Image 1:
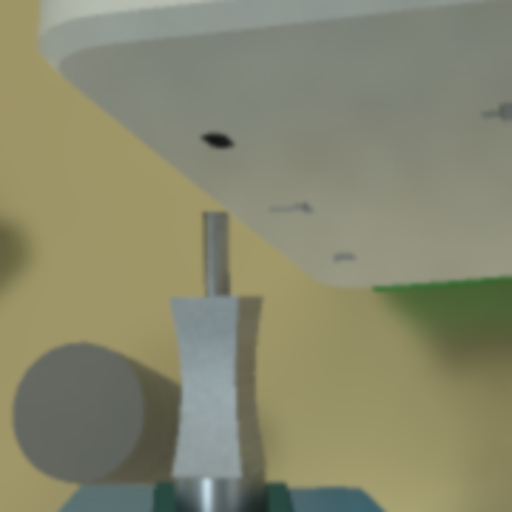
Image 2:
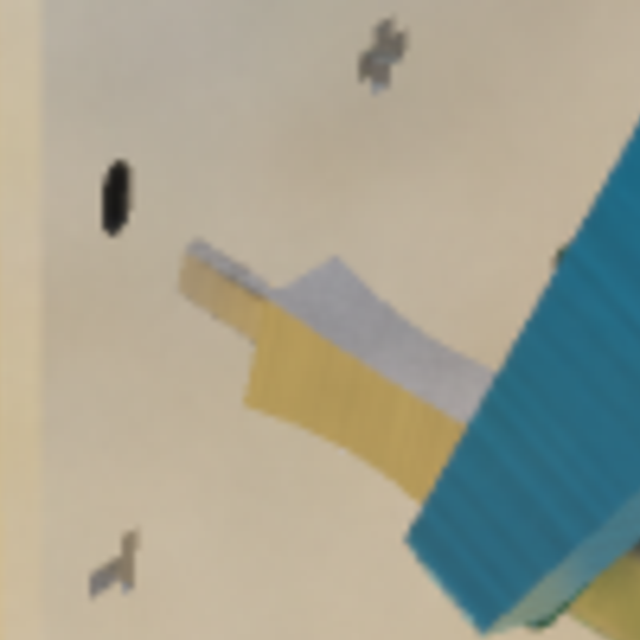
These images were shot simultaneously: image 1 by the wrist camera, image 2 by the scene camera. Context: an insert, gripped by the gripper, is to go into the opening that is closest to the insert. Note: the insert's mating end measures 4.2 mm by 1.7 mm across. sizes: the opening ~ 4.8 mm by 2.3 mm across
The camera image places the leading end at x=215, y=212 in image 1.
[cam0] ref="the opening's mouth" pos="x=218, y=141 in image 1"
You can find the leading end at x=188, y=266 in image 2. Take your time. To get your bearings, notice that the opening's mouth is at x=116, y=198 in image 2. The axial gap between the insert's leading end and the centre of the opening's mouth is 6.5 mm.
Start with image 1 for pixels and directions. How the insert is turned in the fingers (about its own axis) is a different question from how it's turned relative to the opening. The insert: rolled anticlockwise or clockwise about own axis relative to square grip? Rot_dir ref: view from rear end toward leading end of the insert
anticlockwise
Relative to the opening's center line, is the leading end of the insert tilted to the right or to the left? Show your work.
Leading end at x=215, y=212
20 mm back along its center line: x=219, y=417
If it were straight, that would be at x=212, y=417
The difference has a component of 7.2 px to the right
At about 10.57 px/mm, that's 7.2 / 10.57 = 0.7 mm
Its rear end leans asin(0.7 / 20) = 2° that way, so its leading end points to the left
So: left
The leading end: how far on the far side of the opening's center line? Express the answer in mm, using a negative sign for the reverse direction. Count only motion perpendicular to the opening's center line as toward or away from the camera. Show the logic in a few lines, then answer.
Image 1: leading end at x=215, y=212, opening at x=218, y=141
Image 2: leading end at x=188, y=266, opening at x=116, y=198
Let g be the gap along the axis, d the offset away from image 1's camera, and s the offset to the right in image 1
s ≈ -0.2 mm
In image 1 it looks 6.9 mm out along the axis: 0.96 g + 0.29 d = 6.9
In image 2 it looks 2.3 mm across the axis (down is positive): 0.96 d - 0.27 s = 2.3
Solving: g = 6.5 mm, d = 2.3 mm
So: 2.3
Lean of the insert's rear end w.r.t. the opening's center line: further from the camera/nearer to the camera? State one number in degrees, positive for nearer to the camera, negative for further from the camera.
-10
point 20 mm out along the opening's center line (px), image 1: x=215, y=345
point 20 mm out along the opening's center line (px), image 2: x=375, y=299
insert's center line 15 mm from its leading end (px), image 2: x=376, y=385
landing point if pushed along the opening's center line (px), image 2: x=107, y=234
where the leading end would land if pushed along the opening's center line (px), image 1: x=216, y=147
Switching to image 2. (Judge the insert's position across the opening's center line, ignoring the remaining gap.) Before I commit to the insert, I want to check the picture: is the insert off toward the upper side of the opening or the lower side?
It's off toward the lower side in the picture.
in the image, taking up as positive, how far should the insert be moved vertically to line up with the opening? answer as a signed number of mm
+2.3 mm
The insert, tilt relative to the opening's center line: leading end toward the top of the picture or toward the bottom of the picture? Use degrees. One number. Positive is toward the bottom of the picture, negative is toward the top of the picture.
-9
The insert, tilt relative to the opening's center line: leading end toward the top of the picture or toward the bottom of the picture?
up
